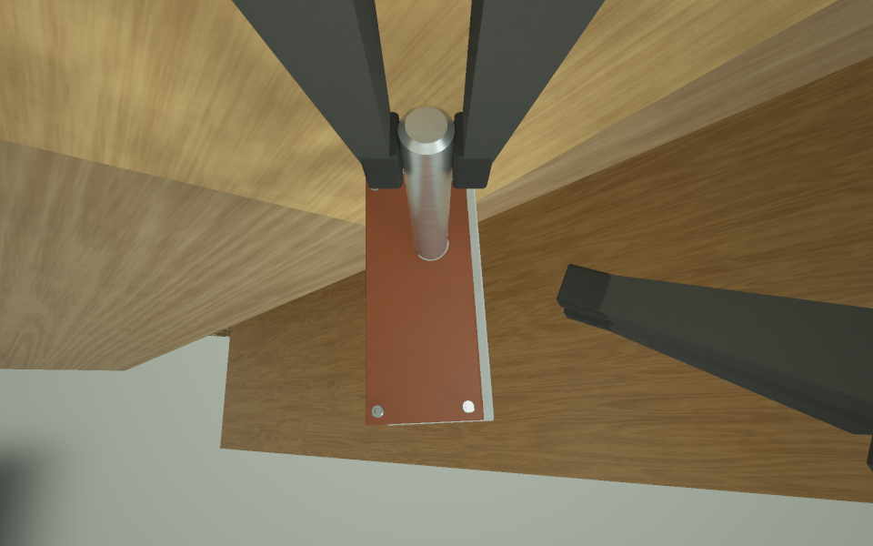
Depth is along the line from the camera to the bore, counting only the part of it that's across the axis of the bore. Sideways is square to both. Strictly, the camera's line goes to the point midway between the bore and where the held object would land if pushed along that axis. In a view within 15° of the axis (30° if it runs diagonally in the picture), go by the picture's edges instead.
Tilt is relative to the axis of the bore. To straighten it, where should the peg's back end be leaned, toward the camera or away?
It should be leaned away from the camera.
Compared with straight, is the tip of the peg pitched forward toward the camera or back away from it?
The tip is pitched back away from the camera.
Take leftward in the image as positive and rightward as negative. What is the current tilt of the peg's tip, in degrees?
8°
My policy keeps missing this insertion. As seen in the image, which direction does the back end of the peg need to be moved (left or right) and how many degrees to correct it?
Left, 8 degrees
